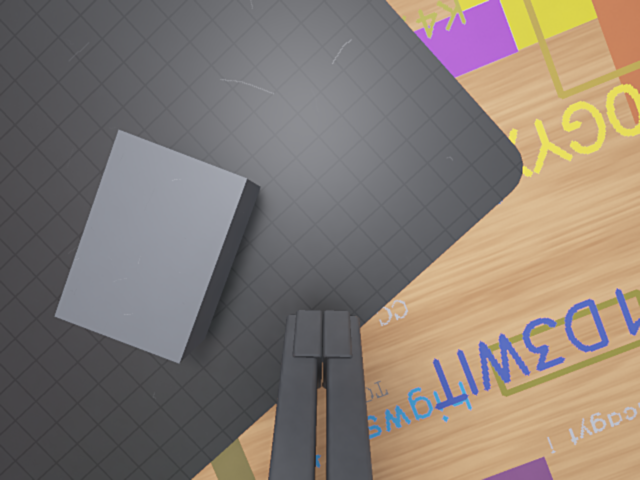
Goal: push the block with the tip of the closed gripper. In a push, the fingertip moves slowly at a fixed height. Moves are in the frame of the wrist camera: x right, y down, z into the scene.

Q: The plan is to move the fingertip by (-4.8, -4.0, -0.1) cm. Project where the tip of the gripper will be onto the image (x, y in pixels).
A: (195, 224)

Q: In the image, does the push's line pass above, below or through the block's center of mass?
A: Above it

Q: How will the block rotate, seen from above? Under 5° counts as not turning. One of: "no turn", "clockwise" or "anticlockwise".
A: anticlockwise

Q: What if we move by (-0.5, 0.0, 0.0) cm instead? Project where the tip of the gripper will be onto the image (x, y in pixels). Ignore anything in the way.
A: (311, 328)

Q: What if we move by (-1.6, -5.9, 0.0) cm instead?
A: (281, 174)

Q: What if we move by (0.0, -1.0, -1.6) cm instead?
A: (323, 311)
